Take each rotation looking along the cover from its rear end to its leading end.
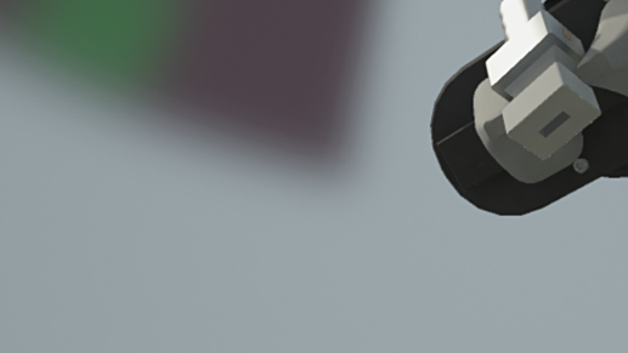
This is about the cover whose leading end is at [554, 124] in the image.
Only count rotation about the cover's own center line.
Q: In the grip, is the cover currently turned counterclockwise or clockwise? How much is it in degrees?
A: clockwise, 9°
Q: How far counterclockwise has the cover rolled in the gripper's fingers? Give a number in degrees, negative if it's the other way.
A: -9
